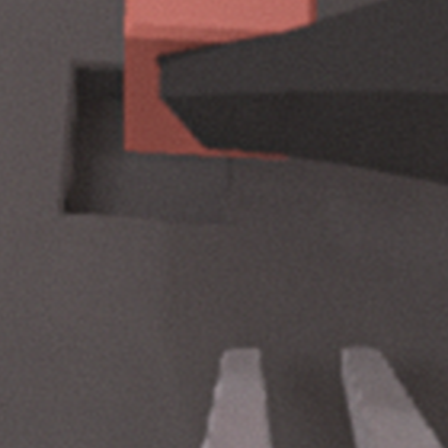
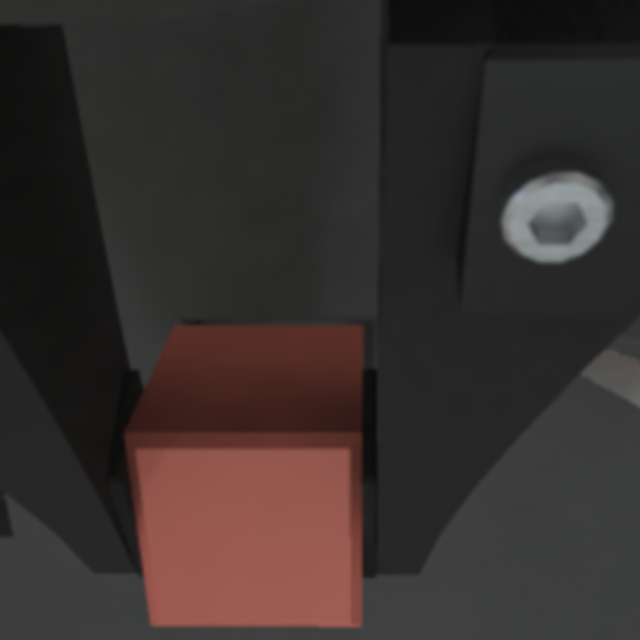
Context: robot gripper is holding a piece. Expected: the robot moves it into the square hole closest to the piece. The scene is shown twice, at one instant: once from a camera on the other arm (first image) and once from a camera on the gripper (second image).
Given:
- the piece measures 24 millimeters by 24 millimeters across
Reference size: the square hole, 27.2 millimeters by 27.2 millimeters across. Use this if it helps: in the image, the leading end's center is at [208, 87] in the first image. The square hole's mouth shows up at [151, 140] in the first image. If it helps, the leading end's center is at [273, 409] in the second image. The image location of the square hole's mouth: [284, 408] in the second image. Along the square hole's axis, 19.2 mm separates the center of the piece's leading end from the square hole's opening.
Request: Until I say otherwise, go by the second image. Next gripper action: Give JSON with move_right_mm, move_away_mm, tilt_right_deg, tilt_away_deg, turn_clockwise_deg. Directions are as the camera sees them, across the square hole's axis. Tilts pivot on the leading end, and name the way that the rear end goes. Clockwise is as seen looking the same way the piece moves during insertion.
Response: {"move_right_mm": 1.5, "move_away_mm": 8.2, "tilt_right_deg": 0, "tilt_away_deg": 0, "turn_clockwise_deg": 0}
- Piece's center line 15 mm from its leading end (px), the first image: [214, 35]
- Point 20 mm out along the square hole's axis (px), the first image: [153, 80]
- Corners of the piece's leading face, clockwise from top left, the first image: [140, 22], [280, 29], [278, 154], [133, 147]
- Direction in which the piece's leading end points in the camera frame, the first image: [-0.02, 0.39, 0.92]
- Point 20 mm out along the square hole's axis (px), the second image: [274, 467]
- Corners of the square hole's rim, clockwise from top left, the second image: [188, 322], [373, 322], [372, 486], [203, 486]
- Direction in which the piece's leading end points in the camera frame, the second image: [0.02, -0.55, 0.84]
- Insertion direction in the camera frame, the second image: [0.02, -0.55, 0.83]
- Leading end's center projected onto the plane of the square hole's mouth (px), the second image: [283, 356]
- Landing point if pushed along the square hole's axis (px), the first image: [201, 144]
